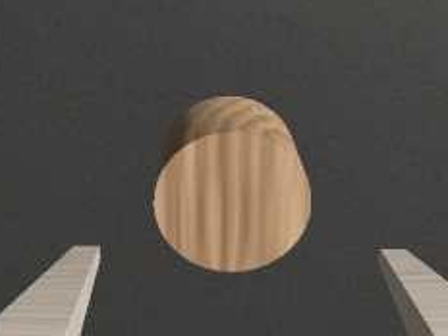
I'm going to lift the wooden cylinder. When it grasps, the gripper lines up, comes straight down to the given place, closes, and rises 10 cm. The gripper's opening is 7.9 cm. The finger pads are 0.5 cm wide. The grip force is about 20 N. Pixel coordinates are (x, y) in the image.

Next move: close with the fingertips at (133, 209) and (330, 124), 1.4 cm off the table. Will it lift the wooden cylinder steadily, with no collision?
Yes
